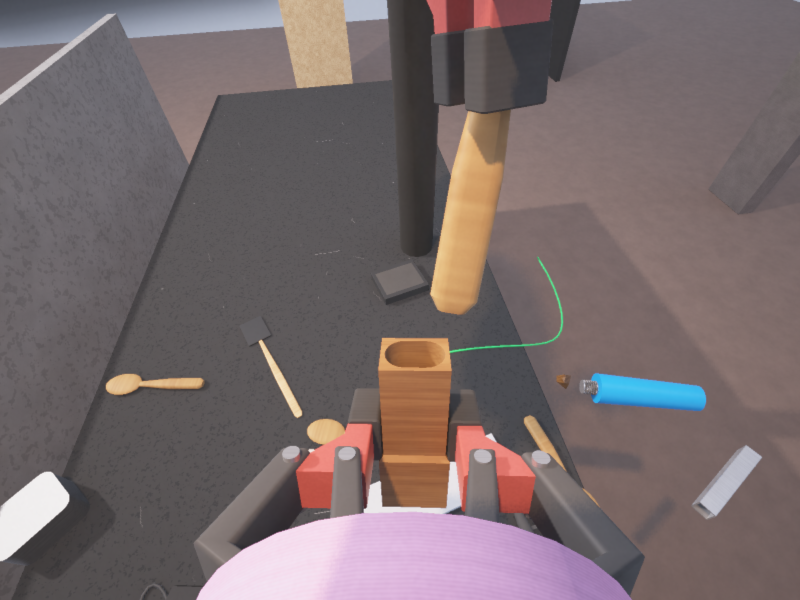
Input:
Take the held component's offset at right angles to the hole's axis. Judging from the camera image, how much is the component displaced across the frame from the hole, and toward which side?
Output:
10.0 mm toward the right
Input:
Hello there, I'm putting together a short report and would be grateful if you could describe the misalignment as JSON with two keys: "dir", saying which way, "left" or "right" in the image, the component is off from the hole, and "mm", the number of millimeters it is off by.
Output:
{"dir": "right", "mm": 10.0}
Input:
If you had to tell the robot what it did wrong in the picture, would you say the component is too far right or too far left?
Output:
I'd say it's too far right.
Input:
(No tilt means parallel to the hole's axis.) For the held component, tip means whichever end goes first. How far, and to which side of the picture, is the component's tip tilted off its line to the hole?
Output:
7.9° to the left
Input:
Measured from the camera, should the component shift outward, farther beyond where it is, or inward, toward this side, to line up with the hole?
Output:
Inward
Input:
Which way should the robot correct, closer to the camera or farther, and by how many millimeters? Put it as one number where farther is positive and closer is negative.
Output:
-8.8 mm
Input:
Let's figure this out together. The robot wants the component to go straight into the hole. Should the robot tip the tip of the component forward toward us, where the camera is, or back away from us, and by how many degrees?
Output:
Back away from us, 17.8 degrees.
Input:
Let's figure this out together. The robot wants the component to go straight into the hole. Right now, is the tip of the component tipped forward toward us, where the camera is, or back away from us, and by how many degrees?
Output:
Forward toward us, 17.8 degrees.
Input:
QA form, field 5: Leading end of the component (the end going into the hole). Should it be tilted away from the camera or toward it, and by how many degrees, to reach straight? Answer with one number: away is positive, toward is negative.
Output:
17.8°
